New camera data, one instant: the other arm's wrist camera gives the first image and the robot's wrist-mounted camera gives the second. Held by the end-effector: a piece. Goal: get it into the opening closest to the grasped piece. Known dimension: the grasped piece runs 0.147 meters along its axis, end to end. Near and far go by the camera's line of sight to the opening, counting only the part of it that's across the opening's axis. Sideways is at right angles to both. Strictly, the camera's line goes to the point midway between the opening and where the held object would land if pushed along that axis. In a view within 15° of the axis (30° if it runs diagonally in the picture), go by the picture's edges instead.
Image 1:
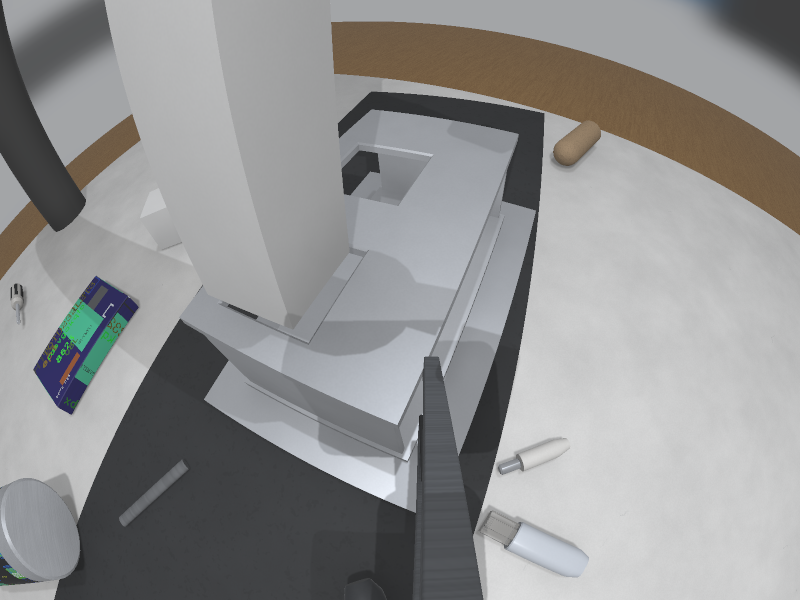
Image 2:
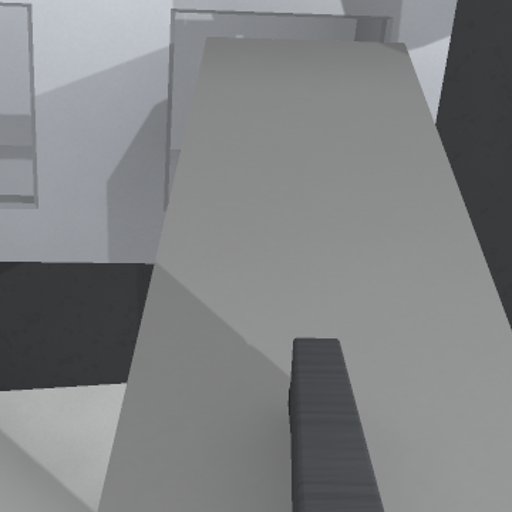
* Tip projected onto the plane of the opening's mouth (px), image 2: x=295, y=119
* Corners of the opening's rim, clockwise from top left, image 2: x=175, y=13, x=388, y=21, x=360, y=211, x=168, y=207
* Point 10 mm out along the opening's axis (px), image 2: x=279, y=136

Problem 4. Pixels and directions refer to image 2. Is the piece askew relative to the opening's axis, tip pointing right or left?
Right

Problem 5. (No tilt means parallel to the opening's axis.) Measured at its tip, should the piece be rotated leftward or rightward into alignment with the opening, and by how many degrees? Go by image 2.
Leftward, 6°
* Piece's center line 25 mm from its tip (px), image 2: x=301, y=180
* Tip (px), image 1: x=278, y=272
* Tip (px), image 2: x=299, y=133
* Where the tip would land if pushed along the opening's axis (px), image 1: x=284, y=284

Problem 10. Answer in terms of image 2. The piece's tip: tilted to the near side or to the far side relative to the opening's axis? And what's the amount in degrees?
4 degrees to the far side

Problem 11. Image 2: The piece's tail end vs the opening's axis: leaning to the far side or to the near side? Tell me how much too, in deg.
4 degrees to the near side
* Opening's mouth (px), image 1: x=291, y=275
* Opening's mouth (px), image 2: x=273, y=118

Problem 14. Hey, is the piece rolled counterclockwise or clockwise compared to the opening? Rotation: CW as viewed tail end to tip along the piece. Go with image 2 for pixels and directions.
Counterclockwise
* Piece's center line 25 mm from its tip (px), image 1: x=261, y=216

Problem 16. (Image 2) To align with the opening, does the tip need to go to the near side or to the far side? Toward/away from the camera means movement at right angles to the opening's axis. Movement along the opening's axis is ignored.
Near side
